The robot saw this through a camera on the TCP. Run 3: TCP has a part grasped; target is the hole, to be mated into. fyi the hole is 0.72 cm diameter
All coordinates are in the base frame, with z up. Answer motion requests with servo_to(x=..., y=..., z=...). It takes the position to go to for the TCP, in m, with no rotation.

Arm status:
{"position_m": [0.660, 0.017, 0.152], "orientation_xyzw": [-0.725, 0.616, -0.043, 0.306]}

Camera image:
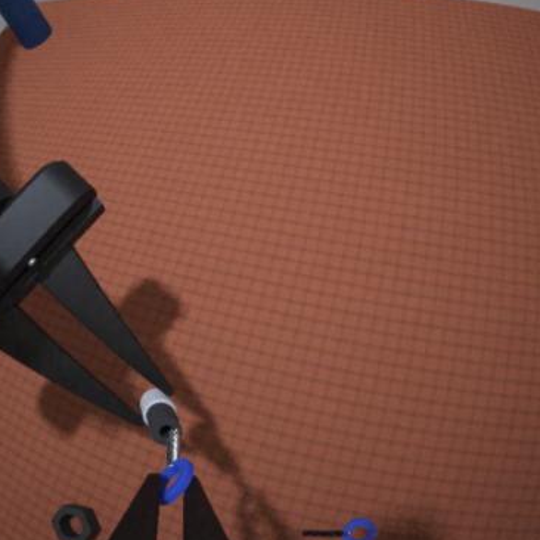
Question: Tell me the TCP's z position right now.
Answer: 0.152
